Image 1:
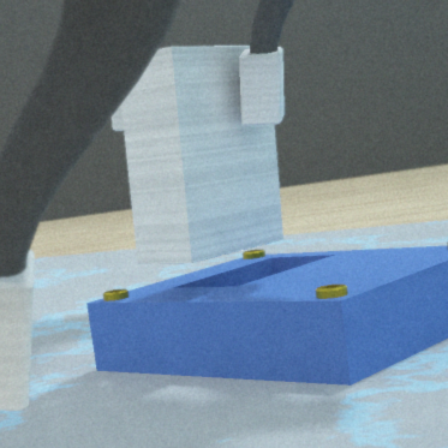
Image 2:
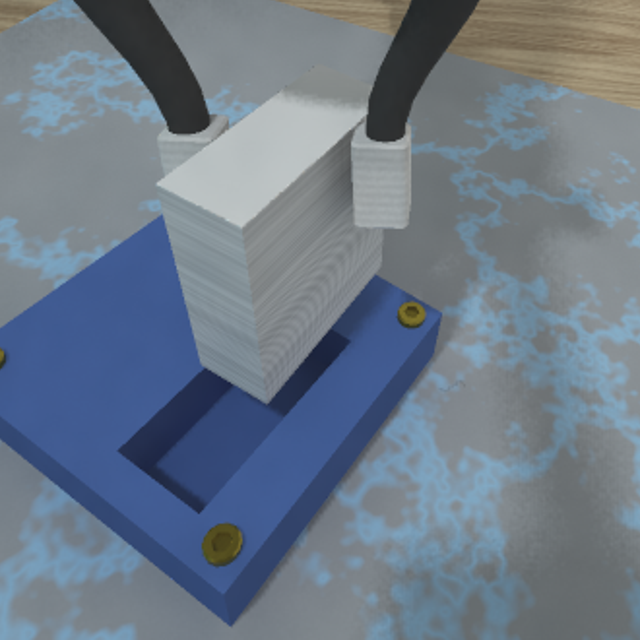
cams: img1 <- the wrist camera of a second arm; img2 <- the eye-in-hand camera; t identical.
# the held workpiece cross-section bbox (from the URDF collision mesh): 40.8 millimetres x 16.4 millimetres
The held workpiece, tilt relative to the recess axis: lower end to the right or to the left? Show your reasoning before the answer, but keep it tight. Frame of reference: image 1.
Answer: Lower end at (213, 251)
50 mm back along its center line: (194, 51)
If it were straight, that would be at (187, 52)
The difference has a component of 7.7 px to the right
At about 4.1 px/mm, that's 7.7 / 4.1 = 1.9 mm
Its top leans asin(1.9 / 50) = 2° that way, so its lower end points to the left
Answer: Left

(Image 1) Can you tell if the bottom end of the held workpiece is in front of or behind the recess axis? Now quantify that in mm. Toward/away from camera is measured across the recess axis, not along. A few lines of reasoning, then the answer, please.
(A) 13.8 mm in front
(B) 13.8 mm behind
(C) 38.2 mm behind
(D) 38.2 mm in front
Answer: Image 1: lower end at (213, 251), recess at (255, 270)
Image 2: lower end at (298, 312), recess at (244, 391)
Let g be the gap along the axis, d the offset away from image 1's camera, and s the offset to the right in image 1
s ≈ -10.3 mm
In image 1 it looks 6.3 mm out along the axis: 0.99 g + 0.13 d = 6.3
In image 2 it looks 14.1 mm out along the axis: 0.51 g - 0.84 d + 0.16 s = 14.1
Solving: g = 8.2 mm, d = -13.8 mm
Answer: A

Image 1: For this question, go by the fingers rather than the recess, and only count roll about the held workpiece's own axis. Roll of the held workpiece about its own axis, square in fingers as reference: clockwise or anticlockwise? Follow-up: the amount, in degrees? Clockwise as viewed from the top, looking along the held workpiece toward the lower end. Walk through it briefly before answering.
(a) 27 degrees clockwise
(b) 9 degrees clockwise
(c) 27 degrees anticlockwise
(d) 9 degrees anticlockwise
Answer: Across its lower end, its midline runs from (186, 252) to (240, 250)
Square in the fingers, that would run from (181, 254) to (245, 248)
So it's rolled about 27° clockwise
Answer: a

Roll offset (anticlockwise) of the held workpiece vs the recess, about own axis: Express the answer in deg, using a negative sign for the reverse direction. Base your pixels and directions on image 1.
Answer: 3
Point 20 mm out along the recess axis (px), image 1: (246, 196)
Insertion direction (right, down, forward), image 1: [0.15, 0.98, 0.15]
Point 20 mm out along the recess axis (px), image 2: (238, 335)
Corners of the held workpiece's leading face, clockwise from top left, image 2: (323, 238), (381, 267), (267, 404), (201, 365)
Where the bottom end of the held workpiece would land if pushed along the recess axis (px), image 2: (298, 334)
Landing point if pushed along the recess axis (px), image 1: (217, 283)

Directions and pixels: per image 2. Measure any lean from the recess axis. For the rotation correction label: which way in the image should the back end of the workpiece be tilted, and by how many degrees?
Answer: Right, 2°

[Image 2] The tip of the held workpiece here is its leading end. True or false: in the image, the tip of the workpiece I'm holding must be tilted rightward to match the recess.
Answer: False
